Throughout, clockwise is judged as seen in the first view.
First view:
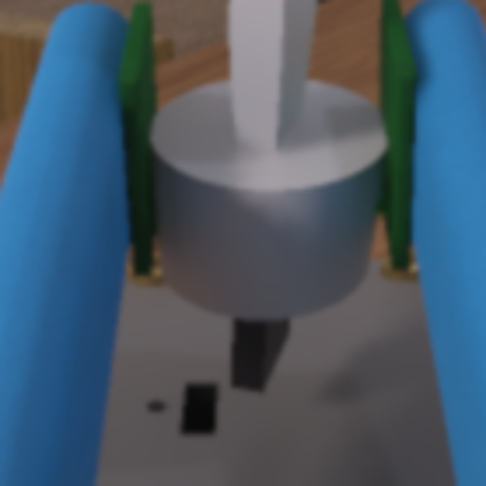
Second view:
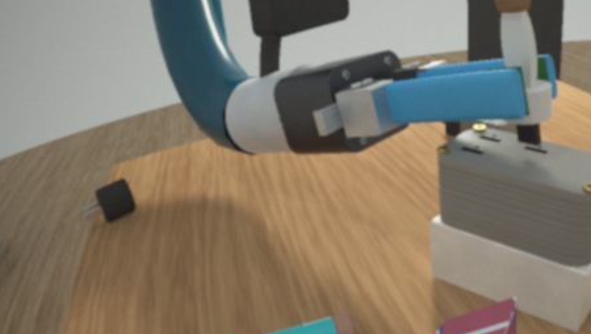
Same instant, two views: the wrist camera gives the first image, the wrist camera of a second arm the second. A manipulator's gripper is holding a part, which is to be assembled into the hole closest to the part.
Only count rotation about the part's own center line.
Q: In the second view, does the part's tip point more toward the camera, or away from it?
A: away
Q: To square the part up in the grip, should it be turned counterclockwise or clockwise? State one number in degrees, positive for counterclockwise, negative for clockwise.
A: 14.4
